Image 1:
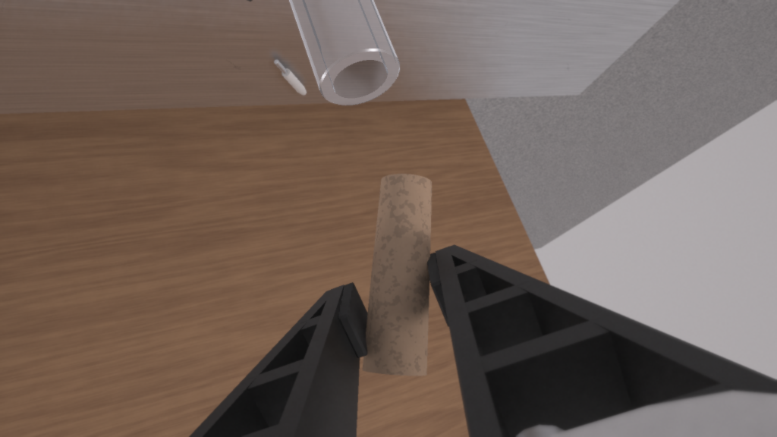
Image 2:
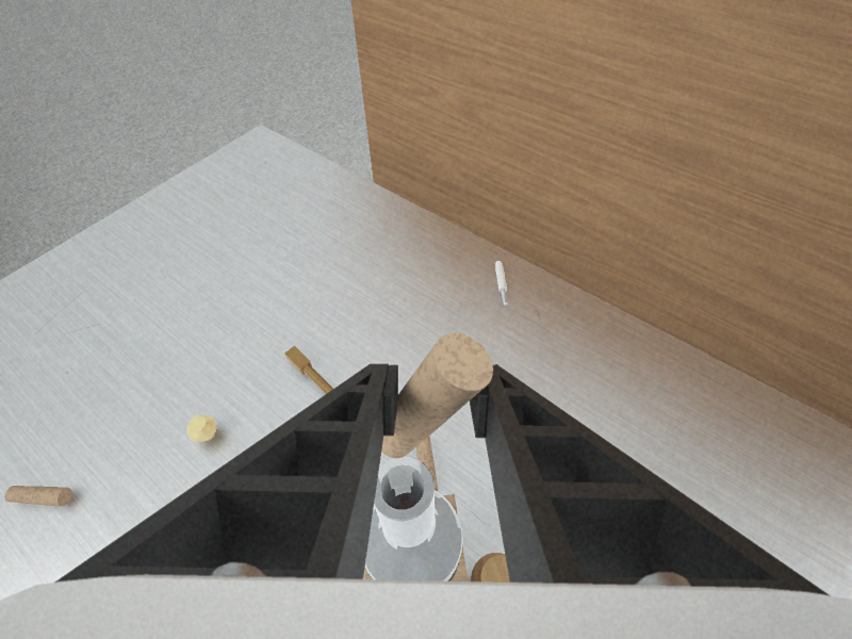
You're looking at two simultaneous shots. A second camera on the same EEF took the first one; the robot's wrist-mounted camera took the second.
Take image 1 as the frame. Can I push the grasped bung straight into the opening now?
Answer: Not yet. Swing the grasped bung's tail end 23 deg right and 4 deg closer to the camera, pivoting on its tip. Move the grasped bung 1 mm left and 6 mm closer to the camera. Then guide it straight in.
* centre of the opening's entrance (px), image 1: (360, 80)
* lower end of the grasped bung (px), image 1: (406, 181)
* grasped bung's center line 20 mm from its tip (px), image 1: (400, 270)
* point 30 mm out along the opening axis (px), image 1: (403, 192)
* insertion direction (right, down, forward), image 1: [-0.32, -0.89, 0.33]
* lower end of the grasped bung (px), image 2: (394, 437)
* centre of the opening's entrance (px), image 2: (402, 486)
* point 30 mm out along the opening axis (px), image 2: (396, 452)
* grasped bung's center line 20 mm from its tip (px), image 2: (423, 405)
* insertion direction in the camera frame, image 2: [0.01, 0.58, 0.81]
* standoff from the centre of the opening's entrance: 26 mm
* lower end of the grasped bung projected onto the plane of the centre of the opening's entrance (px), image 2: (399, 468)
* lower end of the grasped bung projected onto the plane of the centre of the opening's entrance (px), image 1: (371, 90)
